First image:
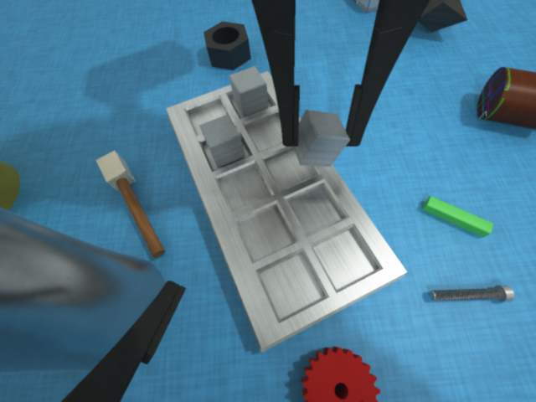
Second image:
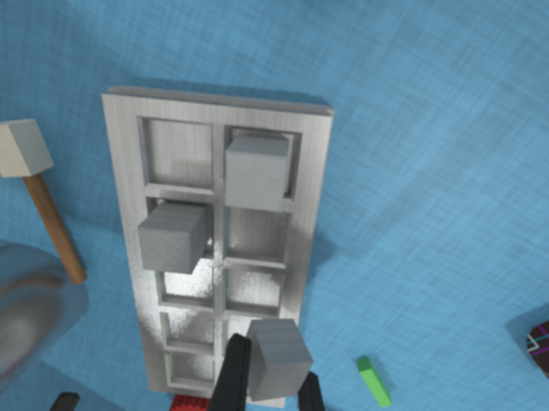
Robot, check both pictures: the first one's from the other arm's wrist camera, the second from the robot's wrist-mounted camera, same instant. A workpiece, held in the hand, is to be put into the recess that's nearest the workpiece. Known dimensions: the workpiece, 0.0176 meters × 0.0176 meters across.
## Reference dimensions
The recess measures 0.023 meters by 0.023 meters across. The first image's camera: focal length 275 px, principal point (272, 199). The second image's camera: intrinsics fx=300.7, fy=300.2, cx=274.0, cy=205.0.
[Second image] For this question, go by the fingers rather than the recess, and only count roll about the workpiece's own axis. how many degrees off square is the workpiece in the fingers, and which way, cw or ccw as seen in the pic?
17° ccw
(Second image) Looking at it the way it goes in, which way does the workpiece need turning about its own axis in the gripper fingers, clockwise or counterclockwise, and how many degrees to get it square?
17° clockwise
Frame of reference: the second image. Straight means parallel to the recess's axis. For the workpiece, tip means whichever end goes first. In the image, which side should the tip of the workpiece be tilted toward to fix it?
Right
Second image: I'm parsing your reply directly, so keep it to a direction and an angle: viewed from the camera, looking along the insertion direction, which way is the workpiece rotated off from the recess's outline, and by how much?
clockwise 13°
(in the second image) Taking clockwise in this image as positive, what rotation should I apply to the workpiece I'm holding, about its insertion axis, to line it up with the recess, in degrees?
-13°
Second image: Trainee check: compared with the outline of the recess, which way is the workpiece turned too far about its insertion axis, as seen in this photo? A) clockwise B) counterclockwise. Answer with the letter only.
A
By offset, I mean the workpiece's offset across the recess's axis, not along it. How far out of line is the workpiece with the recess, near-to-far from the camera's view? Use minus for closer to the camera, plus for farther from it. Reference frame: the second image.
+5.7 mm
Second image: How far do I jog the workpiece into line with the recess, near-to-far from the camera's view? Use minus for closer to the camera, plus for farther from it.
-5.7 mm
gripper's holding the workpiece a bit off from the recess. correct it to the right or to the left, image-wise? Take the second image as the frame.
to the left
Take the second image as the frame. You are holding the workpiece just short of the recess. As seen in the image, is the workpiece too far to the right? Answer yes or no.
Yes
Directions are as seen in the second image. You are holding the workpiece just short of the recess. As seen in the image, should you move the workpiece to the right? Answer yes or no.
No
